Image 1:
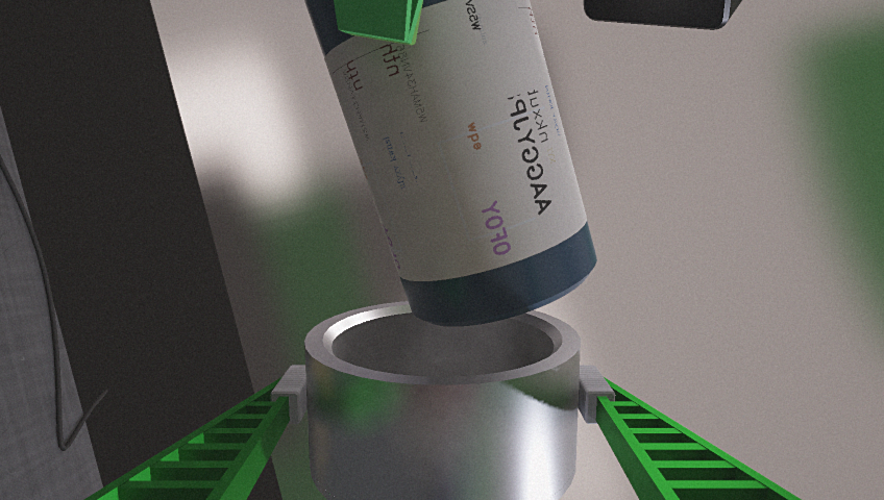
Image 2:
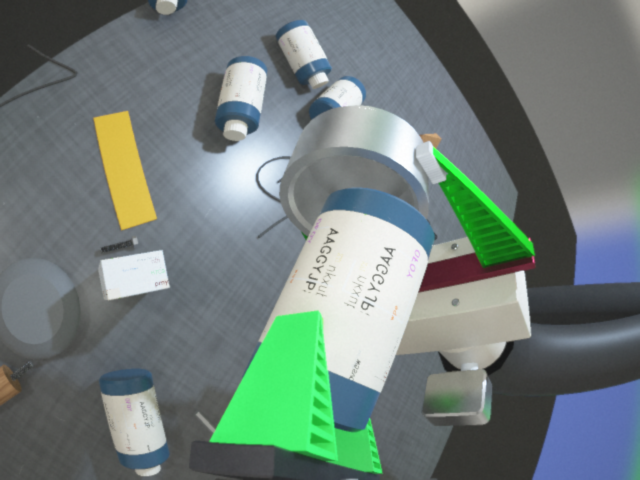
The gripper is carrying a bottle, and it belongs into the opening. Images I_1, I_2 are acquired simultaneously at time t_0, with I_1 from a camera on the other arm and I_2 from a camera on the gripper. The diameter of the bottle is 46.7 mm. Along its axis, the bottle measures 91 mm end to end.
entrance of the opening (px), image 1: [442, 332]
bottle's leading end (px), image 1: [503, 287]
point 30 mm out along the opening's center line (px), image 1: [442, 213]
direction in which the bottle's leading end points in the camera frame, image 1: [0.30, 0.93, 0.21]
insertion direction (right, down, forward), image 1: [0.00, 0.99, 0.16]
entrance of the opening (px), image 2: [352, 207]
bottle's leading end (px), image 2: [380, 220]
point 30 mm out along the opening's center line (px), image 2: [340, 262]
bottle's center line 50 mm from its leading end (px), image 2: [332, 335]
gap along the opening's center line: 11.8 mm
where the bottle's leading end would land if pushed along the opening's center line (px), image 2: [382, 199]
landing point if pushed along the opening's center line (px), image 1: [503, 333]
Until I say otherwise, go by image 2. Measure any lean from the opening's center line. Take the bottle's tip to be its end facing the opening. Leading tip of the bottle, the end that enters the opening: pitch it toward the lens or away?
Away
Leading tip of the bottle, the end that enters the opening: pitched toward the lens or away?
Toward the lens
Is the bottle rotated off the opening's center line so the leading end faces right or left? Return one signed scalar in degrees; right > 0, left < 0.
11.3
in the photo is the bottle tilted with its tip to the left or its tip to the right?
right
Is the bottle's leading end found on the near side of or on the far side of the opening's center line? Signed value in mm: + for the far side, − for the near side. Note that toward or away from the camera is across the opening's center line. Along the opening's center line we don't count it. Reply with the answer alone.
-8.3
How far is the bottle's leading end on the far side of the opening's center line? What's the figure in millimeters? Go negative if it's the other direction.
-8.3
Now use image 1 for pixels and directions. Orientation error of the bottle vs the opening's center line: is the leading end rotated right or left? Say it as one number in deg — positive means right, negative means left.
17.2
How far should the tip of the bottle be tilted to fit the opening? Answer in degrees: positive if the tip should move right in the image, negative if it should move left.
-17.2°
